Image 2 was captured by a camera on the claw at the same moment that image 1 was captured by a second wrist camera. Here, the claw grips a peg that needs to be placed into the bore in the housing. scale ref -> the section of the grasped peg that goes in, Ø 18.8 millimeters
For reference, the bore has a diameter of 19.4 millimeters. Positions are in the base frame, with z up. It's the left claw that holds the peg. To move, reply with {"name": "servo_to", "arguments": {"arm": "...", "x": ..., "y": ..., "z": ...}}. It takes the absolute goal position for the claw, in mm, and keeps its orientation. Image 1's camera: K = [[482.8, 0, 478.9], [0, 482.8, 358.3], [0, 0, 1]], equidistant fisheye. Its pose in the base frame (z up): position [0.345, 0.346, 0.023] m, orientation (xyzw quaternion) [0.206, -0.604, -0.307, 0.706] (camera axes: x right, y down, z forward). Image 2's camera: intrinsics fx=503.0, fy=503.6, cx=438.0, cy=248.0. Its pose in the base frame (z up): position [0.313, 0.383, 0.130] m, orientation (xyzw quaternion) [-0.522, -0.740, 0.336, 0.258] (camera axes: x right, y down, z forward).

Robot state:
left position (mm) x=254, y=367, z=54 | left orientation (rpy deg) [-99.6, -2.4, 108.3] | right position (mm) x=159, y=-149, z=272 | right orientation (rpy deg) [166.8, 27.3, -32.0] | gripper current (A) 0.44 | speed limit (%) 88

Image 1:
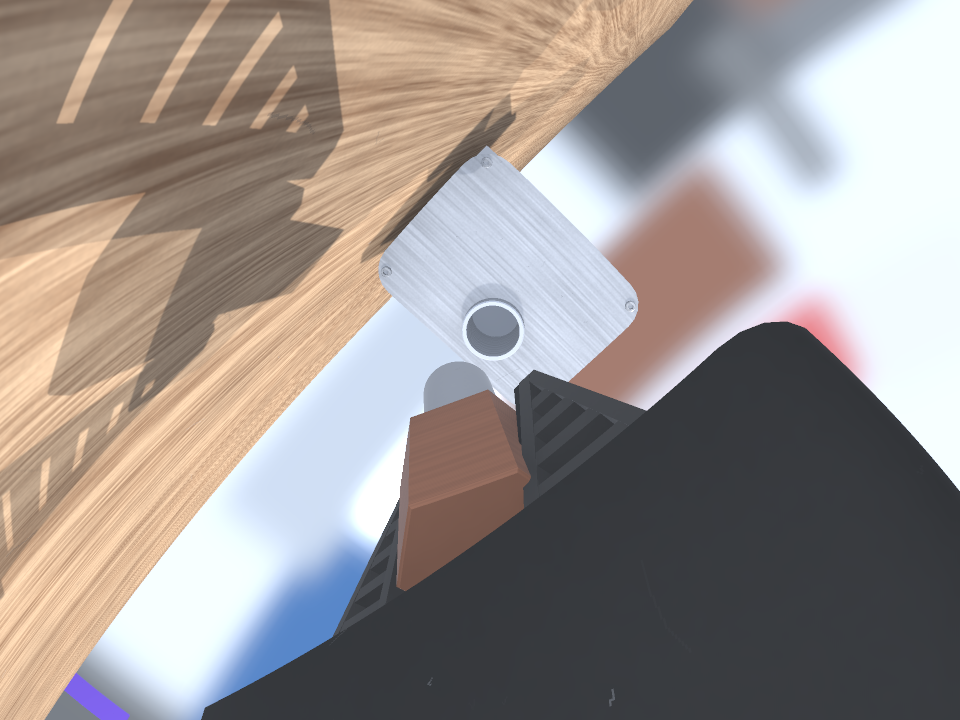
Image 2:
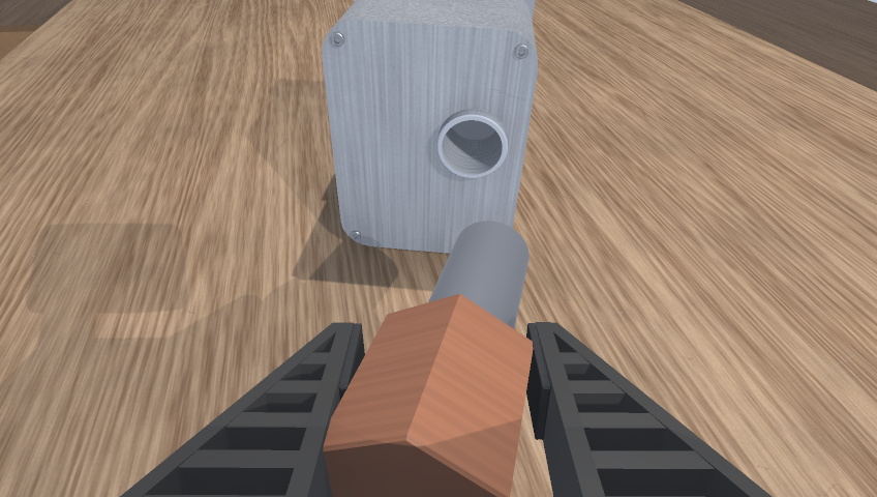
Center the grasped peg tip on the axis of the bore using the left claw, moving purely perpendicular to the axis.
{"name": "servo_to", "arguments": {"arm": "left", "x": 256, "y": 360, "z": 57}}
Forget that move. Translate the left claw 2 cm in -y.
{"name": "servo_to", "arguments": {"arm": "left", "x": 254, "y": 347, "z": 54}}
